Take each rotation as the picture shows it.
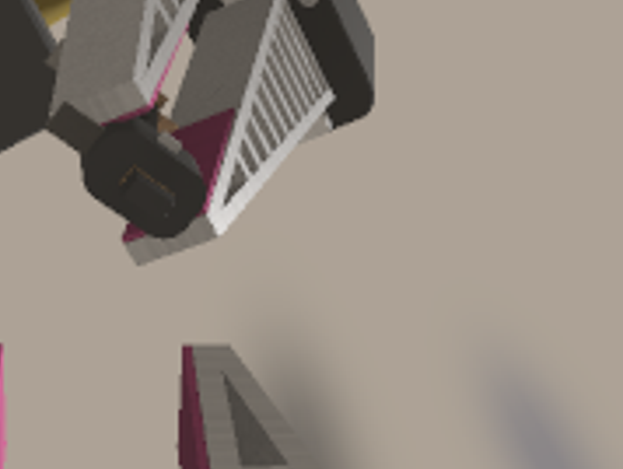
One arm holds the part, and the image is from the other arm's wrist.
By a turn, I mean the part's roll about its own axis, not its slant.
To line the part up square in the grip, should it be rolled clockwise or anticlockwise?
Clockwise

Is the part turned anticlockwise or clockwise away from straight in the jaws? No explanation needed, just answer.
Anticlockwise
